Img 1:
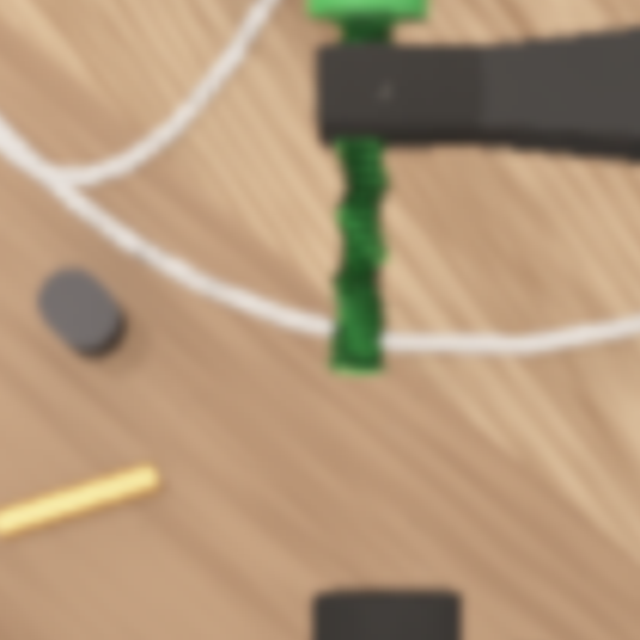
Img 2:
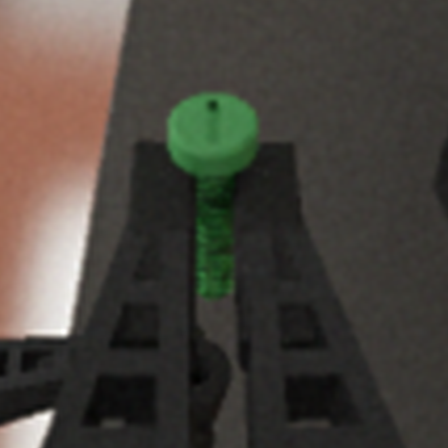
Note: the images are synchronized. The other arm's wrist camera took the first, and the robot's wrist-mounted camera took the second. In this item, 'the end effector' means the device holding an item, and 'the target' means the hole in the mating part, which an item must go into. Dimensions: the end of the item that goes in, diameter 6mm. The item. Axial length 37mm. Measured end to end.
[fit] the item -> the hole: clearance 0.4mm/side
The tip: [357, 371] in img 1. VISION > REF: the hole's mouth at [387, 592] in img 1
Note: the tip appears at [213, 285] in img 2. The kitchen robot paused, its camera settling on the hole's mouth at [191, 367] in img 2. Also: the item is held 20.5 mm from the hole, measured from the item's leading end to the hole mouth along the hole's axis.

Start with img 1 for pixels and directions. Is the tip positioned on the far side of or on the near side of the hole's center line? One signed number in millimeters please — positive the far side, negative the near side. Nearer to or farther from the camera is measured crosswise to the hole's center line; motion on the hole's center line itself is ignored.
+0.1
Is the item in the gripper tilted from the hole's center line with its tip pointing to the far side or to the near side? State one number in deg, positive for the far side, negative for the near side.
+10
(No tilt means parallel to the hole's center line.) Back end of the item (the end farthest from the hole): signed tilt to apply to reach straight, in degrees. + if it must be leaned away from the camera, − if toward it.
10°
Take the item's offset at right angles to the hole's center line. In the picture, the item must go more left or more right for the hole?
More right
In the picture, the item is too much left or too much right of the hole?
Too much left
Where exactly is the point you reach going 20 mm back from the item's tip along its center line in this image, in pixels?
[363, 155]
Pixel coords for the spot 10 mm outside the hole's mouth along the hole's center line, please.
[386, 484]
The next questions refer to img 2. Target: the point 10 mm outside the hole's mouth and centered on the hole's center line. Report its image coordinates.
[201, 336]
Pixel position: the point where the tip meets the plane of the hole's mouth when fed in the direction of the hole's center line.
[192, 354]
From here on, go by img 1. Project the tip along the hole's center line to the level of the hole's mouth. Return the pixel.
[358, 592]
